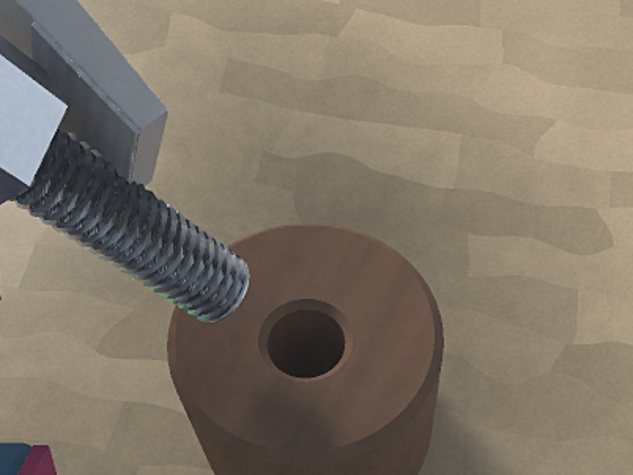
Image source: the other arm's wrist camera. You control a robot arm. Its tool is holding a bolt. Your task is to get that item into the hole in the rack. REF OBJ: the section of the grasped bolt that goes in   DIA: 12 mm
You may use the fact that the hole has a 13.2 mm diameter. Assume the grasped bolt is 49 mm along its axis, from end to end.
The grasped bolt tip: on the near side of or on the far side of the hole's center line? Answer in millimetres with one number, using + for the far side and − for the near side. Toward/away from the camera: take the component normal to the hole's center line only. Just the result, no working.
+5.2
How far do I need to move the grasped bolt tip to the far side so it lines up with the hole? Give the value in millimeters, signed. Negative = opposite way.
-5.2
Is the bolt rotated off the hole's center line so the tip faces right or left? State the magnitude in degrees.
Right, 33 deg
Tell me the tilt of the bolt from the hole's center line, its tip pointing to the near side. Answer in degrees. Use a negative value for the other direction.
+10
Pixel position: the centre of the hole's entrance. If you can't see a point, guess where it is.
(305, 339)
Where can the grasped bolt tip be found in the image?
(222, 290)
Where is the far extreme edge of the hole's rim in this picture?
(298, 306)
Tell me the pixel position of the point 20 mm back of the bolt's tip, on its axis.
(124, 223)
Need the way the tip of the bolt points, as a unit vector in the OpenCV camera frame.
[0.55, 0.33, 0.77]
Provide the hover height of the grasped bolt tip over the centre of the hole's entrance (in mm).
10.9 mm
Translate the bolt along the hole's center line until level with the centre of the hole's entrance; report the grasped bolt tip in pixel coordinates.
(232, 326)
